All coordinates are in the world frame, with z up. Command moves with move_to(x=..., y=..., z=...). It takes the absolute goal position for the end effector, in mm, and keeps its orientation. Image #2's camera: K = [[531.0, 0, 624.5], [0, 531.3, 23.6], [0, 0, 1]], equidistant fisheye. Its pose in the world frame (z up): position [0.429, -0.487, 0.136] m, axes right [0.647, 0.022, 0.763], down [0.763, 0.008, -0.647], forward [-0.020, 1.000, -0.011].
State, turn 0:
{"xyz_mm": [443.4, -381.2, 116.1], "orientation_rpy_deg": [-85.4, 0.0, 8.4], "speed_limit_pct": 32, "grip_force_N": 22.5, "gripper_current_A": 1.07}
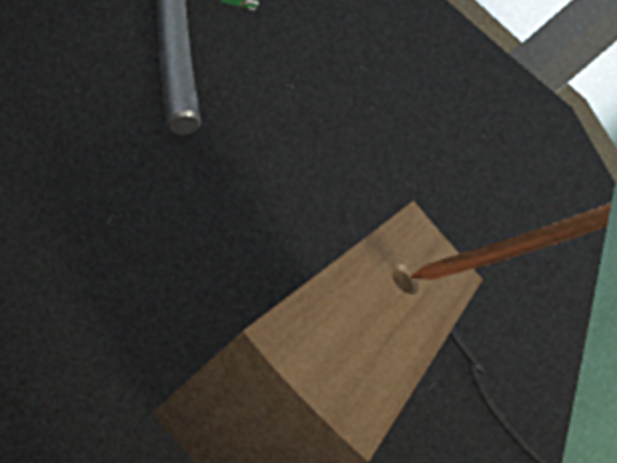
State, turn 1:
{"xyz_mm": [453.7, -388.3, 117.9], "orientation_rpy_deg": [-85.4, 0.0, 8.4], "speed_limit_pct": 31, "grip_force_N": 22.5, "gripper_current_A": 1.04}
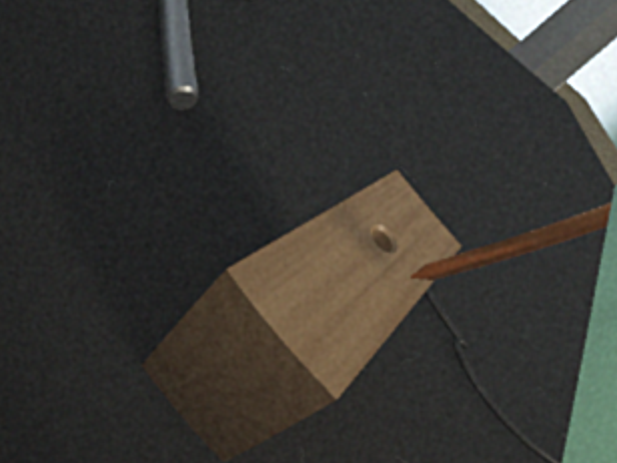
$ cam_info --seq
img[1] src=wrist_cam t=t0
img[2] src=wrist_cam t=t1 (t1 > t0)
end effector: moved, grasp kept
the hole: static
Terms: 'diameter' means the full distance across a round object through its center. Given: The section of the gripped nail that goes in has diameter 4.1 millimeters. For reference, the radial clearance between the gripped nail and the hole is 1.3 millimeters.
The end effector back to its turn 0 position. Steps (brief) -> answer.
Now at [453.7, -388.3, 117.9]
Move by [-10.3, 7.1, -1.8]
x: 453.7 - 10.3 = 443.4
y: -388.3 + 7.1 = -381.2
z: 117.9 - 1.8 = 116.1
=> move_to(x=443.4, y=-381.2, z=116.1)
